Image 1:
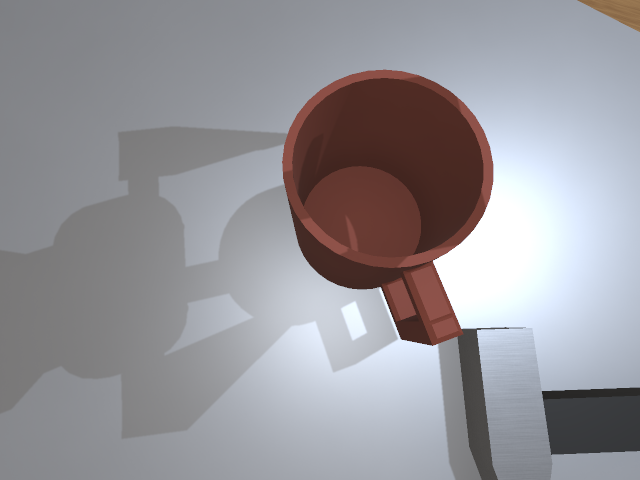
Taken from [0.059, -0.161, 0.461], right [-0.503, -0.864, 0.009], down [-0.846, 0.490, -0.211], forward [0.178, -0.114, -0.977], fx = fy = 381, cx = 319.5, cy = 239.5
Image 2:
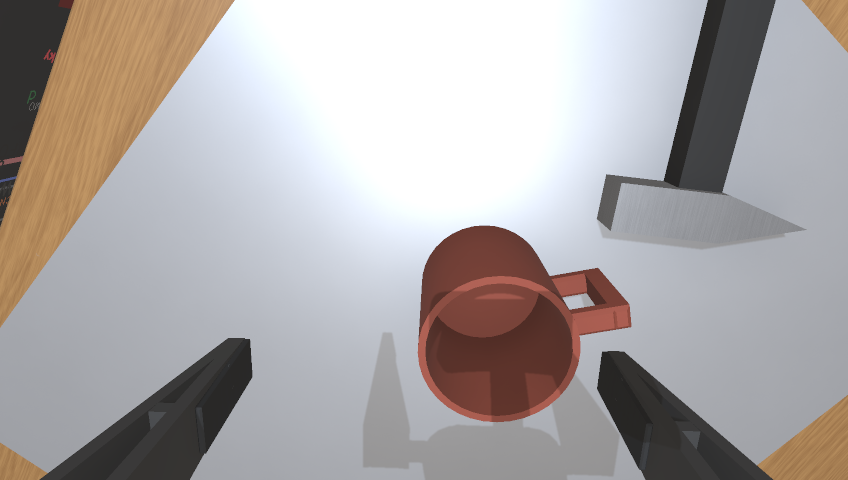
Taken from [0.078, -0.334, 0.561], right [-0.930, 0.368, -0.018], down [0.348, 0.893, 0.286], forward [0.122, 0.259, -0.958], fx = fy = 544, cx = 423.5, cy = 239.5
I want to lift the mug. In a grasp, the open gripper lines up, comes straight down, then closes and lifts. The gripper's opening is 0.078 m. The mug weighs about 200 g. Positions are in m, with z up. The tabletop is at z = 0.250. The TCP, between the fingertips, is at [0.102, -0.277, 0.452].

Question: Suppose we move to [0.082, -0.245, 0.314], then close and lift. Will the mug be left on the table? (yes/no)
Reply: yes
